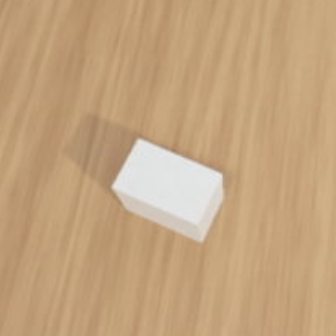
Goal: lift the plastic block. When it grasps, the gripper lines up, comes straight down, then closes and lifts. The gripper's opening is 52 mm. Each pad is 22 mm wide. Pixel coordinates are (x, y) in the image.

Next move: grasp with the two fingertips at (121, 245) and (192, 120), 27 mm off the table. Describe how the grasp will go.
It's held firmly, and lifts cleanly.
